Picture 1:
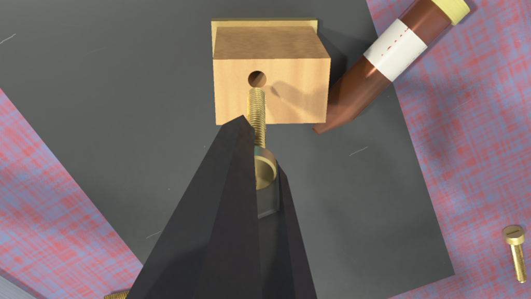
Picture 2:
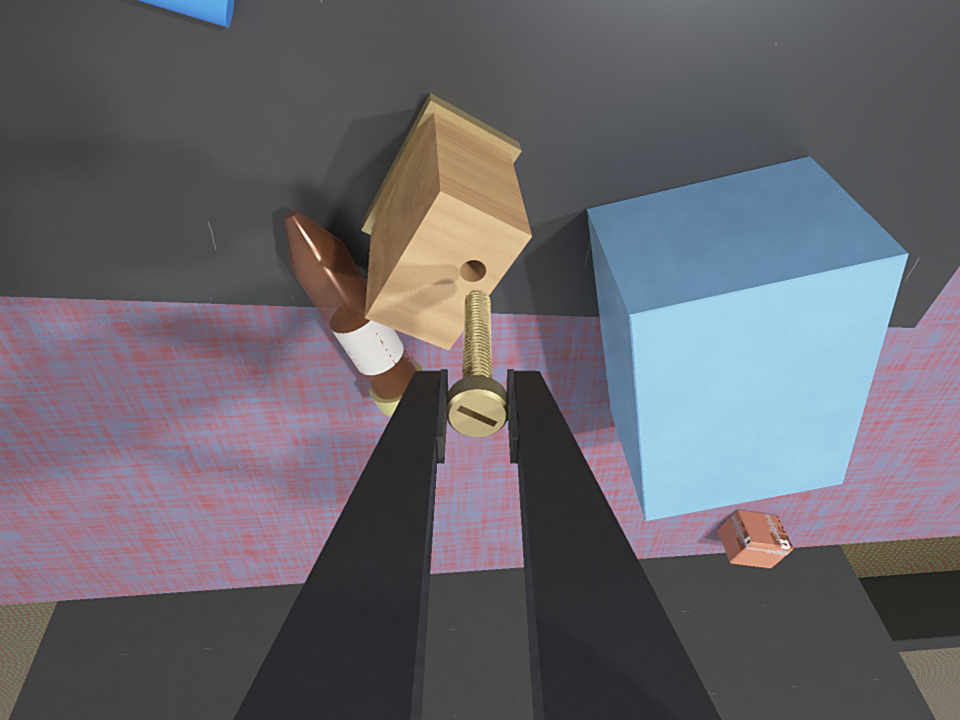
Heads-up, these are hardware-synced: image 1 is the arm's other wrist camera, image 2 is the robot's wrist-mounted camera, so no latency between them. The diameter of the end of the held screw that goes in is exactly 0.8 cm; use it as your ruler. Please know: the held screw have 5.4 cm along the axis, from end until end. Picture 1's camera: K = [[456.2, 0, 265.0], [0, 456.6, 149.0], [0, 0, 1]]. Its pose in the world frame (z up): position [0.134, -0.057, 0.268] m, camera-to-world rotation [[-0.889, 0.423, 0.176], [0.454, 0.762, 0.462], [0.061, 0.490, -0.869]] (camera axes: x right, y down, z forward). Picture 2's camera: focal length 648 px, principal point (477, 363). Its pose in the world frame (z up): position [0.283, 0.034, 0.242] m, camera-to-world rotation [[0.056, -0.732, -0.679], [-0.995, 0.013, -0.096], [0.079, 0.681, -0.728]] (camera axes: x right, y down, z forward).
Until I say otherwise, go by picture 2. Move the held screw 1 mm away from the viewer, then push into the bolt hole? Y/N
No. Swing the held screw's back end 4° to the right and 7° away from the viewer, pivoting on its tip. Then make that move, and guide it straight in.
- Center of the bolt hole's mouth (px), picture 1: (257, 79)
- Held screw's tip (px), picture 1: (256, 94)
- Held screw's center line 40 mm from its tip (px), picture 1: (254, 149)
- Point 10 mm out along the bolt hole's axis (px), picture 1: (258, 87)
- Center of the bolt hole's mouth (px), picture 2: (473, 271)
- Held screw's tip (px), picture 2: (477, 299)
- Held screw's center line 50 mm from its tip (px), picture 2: (477, 404)
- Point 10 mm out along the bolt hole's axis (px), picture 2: (475, 289)
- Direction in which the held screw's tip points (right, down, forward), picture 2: [0.00, -0.59, 0.80]
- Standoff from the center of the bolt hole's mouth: 17 mm
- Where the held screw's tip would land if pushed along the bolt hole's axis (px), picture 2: (473, 268)
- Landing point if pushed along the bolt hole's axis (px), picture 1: (255, 80)
